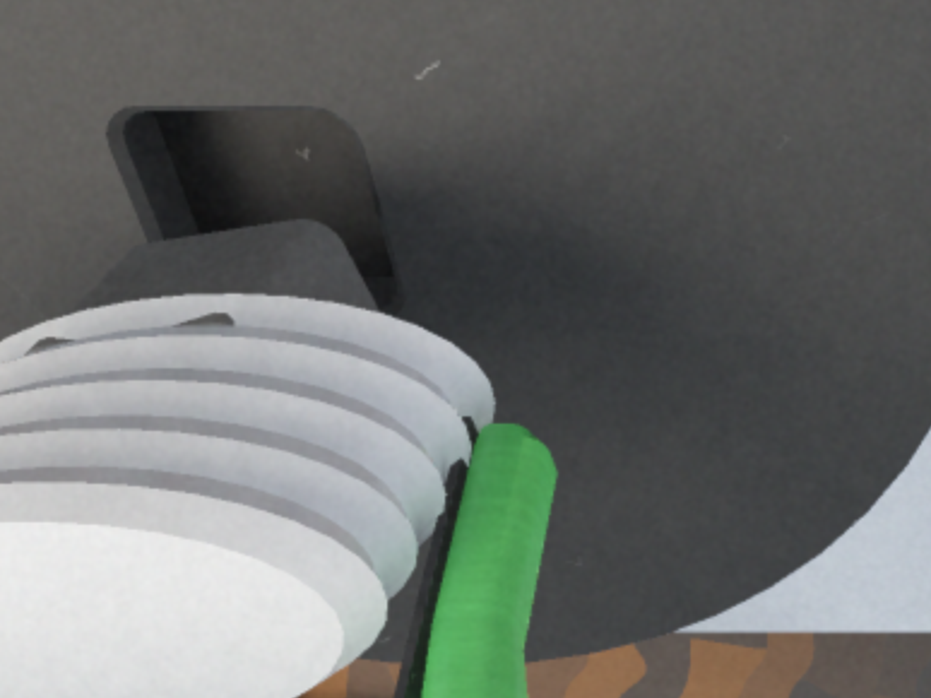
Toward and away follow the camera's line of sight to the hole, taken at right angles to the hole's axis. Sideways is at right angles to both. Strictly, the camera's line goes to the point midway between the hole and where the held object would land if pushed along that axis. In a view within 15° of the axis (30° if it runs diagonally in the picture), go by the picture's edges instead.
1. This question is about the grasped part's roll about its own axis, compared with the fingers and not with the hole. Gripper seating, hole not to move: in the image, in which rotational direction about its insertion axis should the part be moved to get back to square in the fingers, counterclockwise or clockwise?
Clockwise
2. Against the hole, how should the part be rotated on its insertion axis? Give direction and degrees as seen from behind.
Clockwise 12°
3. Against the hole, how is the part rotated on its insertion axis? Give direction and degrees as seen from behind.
Anticlockwise 12°
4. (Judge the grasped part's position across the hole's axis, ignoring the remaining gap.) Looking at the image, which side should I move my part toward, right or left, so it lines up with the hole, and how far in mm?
Left, 6.3 mm
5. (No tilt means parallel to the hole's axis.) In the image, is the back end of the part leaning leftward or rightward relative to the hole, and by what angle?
Leftward, 4°
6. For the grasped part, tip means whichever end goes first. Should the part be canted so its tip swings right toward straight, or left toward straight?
Left
